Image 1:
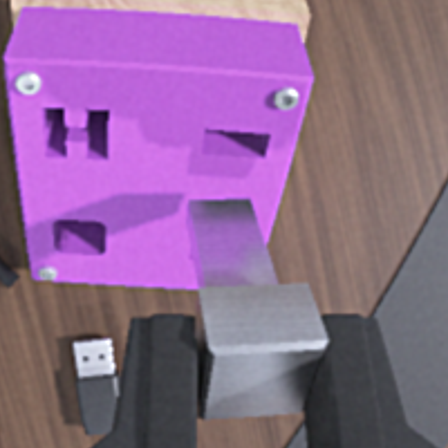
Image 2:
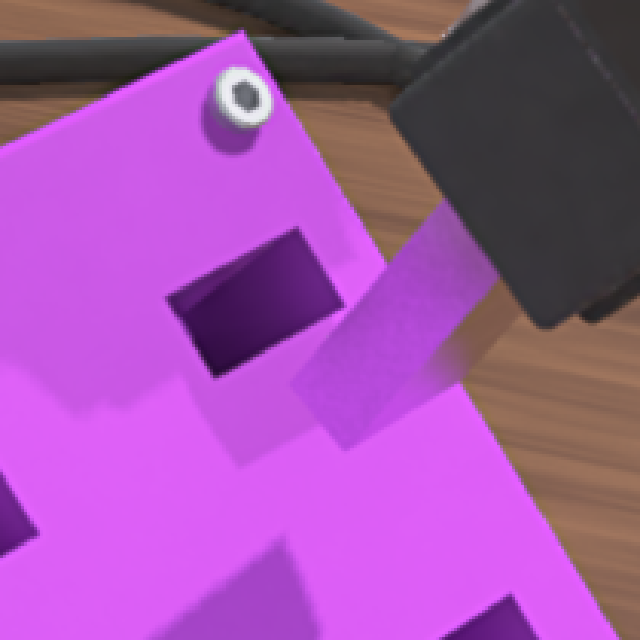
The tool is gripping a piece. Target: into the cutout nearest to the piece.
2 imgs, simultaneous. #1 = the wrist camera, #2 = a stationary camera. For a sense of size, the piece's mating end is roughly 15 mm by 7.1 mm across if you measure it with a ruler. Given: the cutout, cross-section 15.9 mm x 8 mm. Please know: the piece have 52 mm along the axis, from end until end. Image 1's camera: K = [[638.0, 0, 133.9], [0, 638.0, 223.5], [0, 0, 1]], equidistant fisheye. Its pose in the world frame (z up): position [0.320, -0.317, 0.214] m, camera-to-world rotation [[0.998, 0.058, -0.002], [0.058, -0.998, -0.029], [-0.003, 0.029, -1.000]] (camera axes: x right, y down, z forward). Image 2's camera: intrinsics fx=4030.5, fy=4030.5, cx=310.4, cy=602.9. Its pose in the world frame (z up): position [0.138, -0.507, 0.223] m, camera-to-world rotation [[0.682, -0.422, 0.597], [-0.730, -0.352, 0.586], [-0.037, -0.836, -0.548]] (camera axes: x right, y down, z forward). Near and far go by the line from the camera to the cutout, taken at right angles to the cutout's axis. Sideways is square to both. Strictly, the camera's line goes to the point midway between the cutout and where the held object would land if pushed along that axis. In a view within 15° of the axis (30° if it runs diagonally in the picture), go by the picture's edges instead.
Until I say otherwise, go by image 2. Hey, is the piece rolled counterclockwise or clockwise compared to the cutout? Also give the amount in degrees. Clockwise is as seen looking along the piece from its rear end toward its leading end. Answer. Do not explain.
1 degree counterclockwise

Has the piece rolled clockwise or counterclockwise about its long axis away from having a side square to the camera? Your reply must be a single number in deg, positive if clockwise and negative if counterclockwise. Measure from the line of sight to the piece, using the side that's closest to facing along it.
13

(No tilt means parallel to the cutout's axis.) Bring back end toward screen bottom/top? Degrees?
Toward screen bottom, 10°

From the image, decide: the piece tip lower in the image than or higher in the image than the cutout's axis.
Lower

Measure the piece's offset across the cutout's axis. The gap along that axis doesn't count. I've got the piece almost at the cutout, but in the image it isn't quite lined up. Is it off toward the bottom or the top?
bottom

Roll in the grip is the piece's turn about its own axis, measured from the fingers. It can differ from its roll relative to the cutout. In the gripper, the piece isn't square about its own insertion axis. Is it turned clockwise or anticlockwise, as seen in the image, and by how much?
clockwise, 2°

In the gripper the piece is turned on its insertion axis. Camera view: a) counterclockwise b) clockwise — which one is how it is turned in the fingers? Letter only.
b
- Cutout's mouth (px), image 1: [235, 144]
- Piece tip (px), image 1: [218, 210]
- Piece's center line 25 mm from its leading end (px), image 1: [236, 282]
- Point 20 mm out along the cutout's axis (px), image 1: [241, 205]
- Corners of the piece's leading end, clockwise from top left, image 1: [187, 199], [250, 198], [247, 221], [186, 223]
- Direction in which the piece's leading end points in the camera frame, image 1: [-0.05, -0.62, 0.79]
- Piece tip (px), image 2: [374, 383]
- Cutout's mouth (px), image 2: [256, 301]
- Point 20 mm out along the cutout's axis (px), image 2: [383, 206]
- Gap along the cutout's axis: 11.7 mm
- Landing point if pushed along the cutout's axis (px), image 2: [300, 434]
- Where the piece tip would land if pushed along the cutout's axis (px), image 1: [216, 176]
